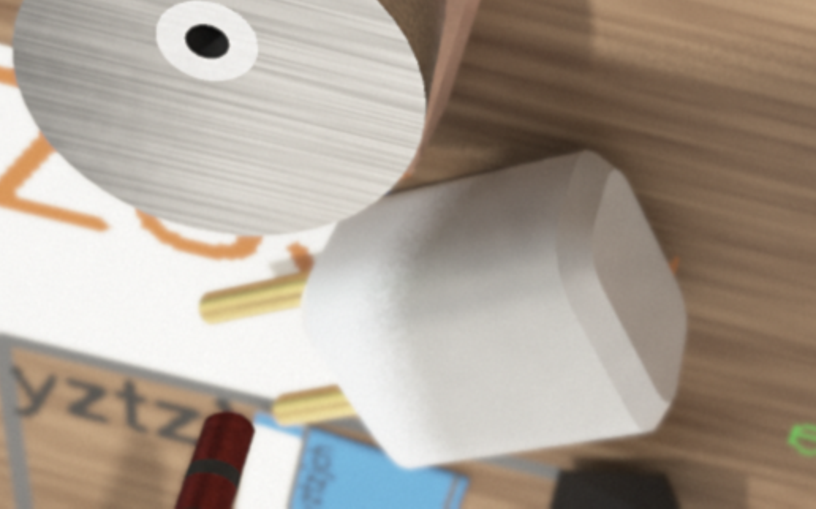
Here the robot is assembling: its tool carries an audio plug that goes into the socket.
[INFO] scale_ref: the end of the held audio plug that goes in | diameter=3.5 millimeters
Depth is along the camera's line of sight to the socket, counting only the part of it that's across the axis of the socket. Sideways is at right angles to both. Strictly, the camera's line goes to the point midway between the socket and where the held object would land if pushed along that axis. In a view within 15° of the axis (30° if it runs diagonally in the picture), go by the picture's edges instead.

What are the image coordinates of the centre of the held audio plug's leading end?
(231, 421)
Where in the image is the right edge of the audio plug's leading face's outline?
(249, 426)
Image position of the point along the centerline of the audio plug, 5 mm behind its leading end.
(210, 486)
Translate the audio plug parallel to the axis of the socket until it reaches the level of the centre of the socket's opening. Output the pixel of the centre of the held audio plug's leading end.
(333, 88)
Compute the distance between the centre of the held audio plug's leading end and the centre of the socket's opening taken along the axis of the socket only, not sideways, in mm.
36.2 mm
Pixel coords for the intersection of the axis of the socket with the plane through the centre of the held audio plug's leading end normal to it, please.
(57, 371)
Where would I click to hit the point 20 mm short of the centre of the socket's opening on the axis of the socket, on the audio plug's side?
(135, 199)
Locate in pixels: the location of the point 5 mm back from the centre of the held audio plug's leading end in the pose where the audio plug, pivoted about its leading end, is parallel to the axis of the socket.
(211, 485)
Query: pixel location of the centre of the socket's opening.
(207, 41)
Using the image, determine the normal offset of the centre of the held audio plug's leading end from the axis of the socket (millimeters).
11.5 mm
